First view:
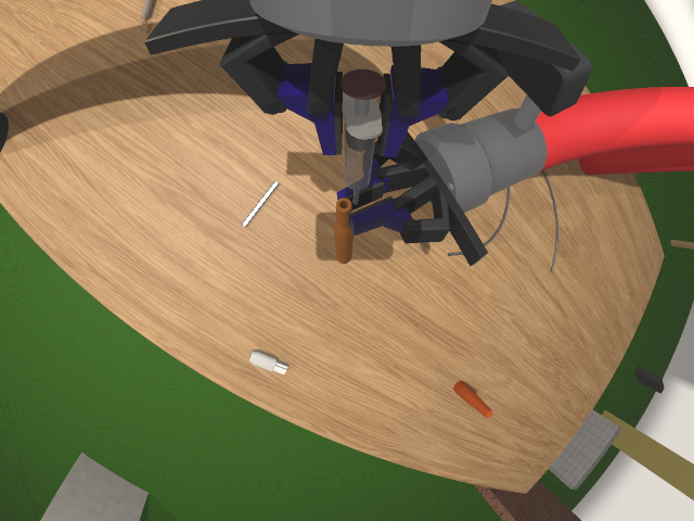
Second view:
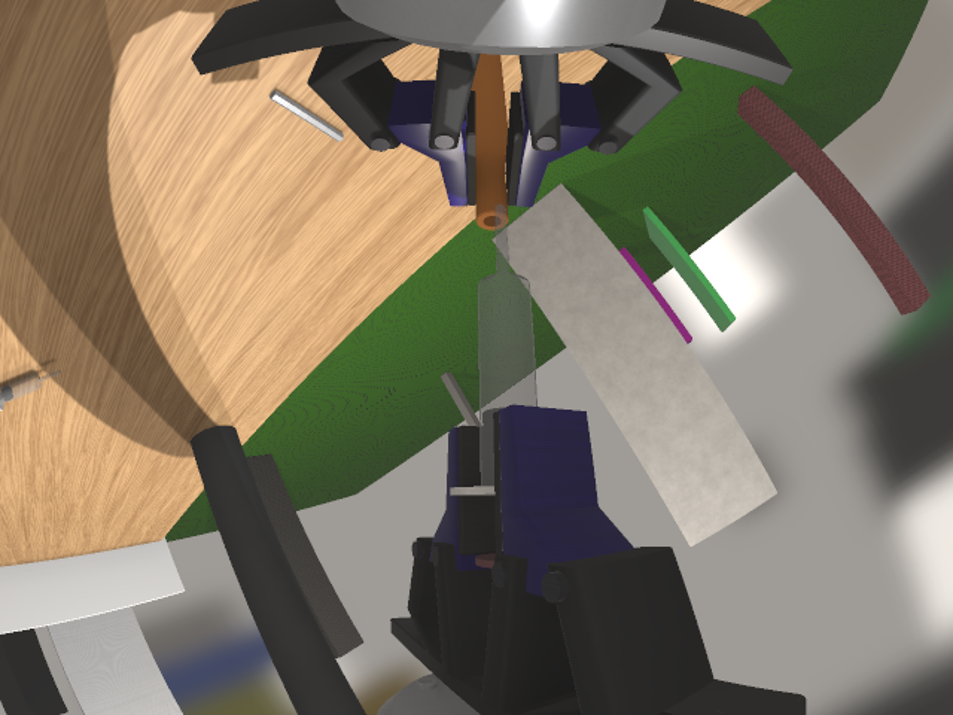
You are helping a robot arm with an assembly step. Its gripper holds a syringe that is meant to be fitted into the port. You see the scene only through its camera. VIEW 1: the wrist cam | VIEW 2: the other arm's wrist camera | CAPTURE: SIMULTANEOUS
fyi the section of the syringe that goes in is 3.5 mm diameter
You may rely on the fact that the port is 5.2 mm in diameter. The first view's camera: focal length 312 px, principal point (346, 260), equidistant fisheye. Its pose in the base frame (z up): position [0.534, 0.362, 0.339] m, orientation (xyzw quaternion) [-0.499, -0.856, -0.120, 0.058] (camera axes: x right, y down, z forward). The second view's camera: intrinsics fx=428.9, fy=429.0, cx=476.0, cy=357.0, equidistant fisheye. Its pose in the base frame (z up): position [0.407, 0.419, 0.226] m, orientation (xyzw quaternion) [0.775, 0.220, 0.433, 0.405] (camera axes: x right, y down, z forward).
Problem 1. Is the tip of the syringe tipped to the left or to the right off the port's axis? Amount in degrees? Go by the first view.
0°

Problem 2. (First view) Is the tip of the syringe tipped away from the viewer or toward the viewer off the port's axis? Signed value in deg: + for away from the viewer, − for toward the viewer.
0

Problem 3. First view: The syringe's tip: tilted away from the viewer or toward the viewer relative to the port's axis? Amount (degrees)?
0°

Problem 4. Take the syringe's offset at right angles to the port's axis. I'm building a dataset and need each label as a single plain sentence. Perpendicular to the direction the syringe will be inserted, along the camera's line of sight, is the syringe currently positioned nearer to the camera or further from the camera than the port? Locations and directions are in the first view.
It is positioned further from the camera.
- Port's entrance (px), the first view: (343, 204)
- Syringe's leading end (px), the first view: (355, 202)
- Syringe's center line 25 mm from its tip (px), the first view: (357, 179)
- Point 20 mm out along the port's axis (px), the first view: (343, 186)
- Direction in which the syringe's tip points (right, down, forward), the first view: [-0.01, 0.30, 0.95]
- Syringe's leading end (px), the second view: (499, 207)
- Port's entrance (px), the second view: (492, 221)
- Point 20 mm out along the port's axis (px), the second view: (494, 281)
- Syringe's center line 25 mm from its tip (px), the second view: (503, 286)
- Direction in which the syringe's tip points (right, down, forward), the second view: [-0.01, -0.94, 0.33]
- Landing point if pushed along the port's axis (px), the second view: (499, 207)
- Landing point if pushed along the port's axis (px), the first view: (355, 202)

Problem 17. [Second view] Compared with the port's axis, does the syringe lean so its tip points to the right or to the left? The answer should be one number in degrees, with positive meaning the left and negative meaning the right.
0

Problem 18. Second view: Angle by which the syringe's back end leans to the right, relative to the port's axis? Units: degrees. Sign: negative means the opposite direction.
0
